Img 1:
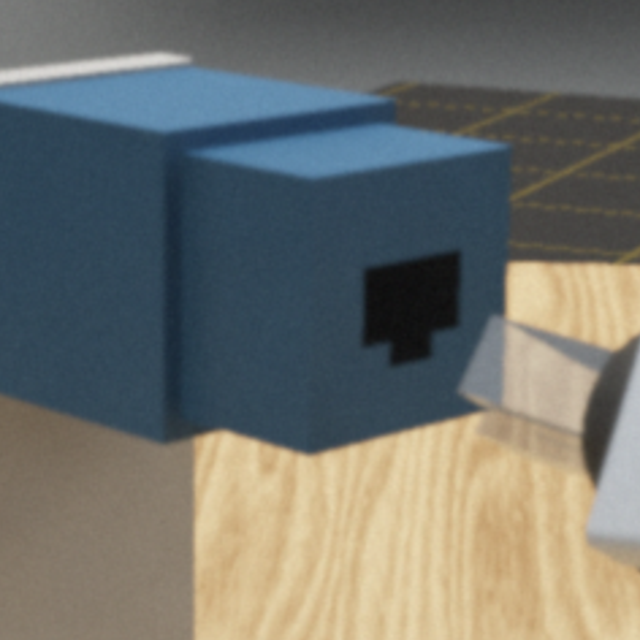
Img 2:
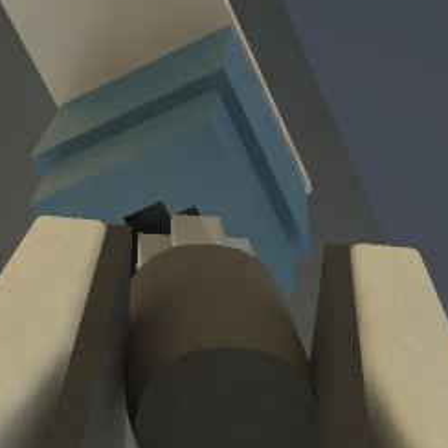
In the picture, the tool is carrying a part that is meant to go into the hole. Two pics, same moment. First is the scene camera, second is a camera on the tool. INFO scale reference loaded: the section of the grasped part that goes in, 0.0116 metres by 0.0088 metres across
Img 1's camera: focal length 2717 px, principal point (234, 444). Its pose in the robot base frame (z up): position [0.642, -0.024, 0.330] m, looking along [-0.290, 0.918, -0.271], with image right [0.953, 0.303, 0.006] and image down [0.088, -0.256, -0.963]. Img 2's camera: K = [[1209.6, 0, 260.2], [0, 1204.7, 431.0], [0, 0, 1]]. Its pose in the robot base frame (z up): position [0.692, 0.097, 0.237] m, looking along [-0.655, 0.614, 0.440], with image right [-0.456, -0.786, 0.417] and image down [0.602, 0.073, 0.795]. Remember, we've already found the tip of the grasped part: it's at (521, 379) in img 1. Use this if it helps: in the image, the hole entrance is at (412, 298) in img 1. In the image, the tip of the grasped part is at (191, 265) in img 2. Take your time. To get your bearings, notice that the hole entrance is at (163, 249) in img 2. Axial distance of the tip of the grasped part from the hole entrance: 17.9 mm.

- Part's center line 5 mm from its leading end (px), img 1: (563, 392)
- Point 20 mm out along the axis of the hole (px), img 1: (594, 339)
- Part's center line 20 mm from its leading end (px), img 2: (206, 332)
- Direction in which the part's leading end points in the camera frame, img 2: [-0.12, -0.43, 0.89]
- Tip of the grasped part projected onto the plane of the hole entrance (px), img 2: (200, 210)
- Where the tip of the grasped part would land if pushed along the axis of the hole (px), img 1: (360, 339)
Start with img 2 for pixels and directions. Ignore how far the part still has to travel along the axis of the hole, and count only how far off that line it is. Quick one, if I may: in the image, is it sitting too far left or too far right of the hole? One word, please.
right
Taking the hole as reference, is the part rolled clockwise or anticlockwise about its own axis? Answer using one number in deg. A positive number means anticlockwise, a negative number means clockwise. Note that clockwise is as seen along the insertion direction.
-29.9
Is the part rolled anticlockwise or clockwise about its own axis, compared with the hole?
Clockwise
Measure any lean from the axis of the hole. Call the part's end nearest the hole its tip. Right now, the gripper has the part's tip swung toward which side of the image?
Left
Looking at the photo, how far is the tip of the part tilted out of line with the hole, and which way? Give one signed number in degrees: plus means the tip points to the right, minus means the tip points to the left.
-6.3°
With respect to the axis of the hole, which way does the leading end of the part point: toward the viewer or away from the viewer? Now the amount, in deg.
4.7° away
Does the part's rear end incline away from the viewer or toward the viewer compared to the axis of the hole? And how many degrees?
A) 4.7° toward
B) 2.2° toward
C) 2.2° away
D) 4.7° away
A
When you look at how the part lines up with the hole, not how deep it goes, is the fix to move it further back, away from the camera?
Yes
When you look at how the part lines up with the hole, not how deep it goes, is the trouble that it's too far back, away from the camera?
No
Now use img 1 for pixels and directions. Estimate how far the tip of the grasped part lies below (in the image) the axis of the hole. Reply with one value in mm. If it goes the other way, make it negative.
4.4
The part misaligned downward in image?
Yes
